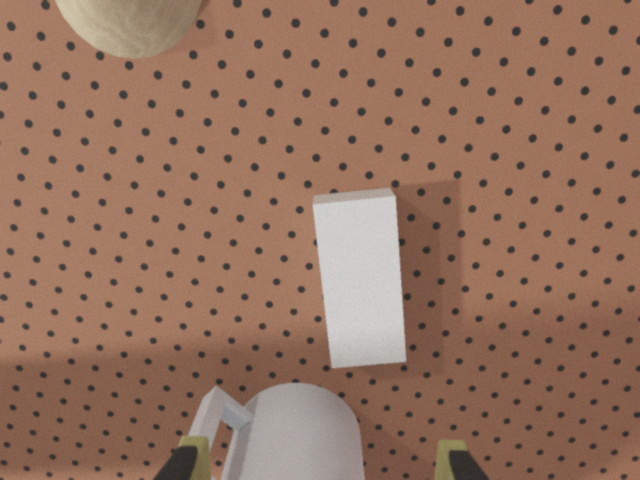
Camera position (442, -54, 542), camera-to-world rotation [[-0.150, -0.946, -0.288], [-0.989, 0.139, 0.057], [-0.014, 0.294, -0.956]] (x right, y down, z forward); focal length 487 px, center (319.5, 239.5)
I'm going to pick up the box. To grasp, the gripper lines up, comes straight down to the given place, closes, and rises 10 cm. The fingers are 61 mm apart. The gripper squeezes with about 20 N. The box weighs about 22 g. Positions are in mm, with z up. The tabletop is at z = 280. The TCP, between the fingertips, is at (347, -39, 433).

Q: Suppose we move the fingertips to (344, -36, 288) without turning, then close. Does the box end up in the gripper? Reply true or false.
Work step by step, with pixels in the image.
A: Open fingertips: (265, 276) and (375, 277)
Their height above the table: 8 mm
Way in: a finger hits the box at (388, 301).
Answer: false

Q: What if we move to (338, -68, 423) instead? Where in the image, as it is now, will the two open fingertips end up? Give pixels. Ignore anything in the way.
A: (320, 448) and (529, 451)

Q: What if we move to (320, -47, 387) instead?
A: (275, 427) and (436, 429)
